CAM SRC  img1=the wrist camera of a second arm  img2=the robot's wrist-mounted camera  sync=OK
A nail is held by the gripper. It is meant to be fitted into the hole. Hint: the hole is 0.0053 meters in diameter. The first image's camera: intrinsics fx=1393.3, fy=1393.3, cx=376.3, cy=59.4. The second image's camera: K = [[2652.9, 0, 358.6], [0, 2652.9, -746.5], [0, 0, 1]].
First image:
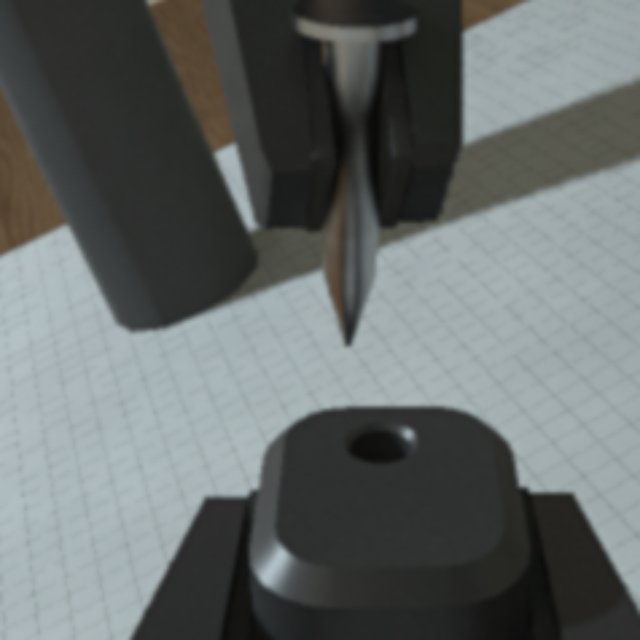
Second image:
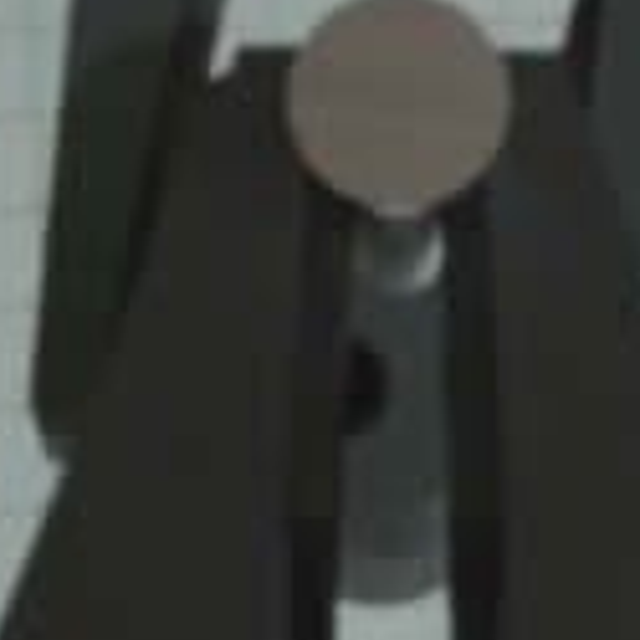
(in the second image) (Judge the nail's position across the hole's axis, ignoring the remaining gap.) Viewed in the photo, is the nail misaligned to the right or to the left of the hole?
Right
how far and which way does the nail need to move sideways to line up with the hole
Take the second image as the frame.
2.9 mm left
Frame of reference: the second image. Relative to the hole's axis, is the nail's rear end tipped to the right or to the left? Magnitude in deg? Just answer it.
Left, 2°
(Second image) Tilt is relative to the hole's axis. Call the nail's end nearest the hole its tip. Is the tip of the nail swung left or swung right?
It's swung right.
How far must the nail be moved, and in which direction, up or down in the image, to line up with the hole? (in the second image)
2.0 mm down
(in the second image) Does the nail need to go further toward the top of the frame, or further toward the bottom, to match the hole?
Further toward the bottom
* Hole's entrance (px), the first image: [380, 442]
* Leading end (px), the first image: [348, 345]
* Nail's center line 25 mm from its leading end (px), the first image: [354, 51]
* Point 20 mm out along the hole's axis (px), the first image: [377, 226]
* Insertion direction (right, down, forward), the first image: [0.01, 0.95, 0.30]
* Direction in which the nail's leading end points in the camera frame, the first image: [-0.02, 0.95, 0.30]
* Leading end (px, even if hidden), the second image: [396, 288]
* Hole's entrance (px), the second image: [334, 381]
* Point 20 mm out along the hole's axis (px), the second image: [343, 276]
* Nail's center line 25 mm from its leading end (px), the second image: [398, 121]
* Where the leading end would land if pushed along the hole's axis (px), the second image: [388, 343]
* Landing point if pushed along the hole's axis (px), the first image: [350, 459]
